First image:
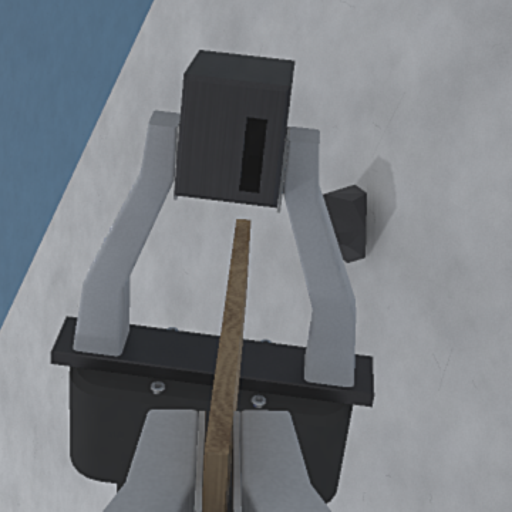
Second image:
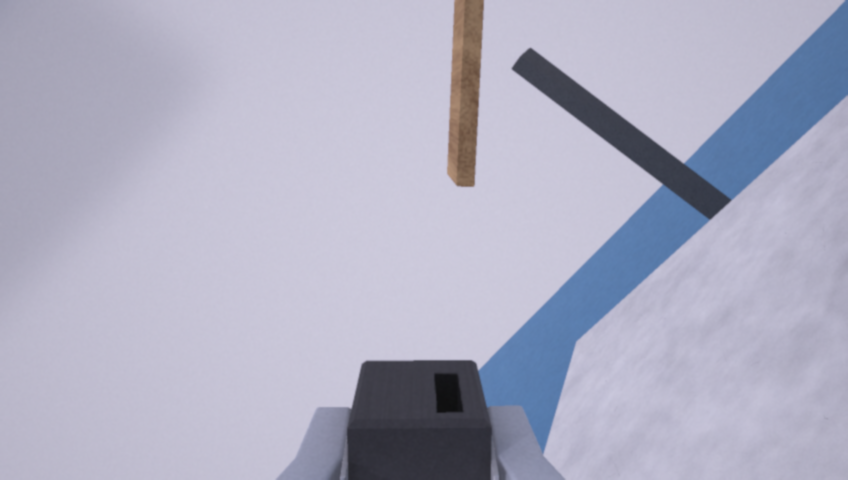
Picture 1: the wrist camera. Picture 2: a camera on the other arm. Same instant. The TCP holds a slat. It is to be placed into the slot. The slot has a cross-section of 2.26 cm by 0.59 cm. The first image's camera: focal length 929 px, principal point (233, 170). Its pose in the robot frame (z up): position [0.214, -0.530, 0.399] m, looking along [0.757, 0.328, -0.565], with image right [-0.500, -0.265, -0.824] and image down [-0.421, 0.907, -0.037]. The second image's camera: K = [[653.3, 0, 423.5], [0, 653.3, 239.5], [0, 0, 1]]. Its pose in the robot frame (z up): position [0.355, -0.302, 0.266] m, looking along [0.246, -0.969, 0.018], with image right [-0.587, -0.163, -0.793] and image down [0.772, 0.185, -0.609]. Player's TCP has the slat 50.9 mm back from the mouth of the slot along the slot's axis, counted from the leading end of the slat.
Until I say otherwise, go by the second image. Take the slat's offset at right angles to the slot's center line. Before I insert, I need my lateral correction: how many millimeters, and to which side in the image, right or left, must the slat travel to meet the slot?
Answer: 2.4 mm, left
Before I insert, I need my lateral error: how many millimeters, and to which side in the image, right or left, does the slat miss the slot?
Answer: 2.4 mm, right
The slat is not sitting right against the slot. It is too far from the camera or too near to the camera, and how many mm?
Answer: Too near to the camera, by 9.4 mm.
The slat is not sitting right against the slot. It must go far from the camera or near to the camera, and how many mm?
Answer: Far from the camera, by 9.4 mm.
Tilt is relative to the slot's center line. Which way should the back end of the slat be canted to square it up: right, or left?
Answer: It should be canted left.
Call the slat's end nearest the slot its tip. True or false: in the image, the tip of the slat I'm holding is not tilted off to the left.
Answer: False
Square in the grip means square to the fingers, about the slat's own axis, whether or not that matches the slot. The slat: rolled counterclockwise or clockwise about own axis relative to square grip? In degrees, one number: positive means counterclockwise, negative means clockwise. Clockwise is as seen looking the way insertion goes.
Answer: -2
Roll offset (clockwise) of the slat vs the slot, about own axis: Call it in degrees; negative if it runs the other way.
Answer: -3
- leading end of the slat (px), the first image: (241, 257)
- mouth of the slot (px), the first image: (253, 155)
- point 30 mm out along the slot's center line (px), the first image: (244, 190)
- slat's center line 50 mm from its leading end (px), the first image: (229, 370)
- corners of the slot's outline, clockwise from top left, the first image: (247, 117), (267, 119), (259, 193), (239, 191)
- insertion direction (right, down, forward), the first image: [0.09, -0.32, 0.94]
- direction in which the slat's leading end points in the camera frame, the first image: [0.06, -0.34, 0.94]
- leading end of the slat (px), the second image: (459, 180)
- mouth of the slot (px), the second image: (448, 391)
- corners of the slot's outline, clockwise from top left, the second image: (434, 372), (457, 372), (463, 412), (437, 412)
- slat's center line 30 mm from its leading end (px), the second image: (466, 30)
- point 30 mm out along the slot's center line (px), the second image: (448, 267)
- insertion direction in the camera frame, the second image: [0.00, 0.98, 0.19]
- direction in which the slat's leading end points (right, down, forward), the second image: [-0.04, 0.98, 0.21]
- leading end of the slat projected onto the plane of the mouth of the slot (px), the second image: (458, 408)
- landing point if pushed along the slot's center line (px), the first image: (256, 187)
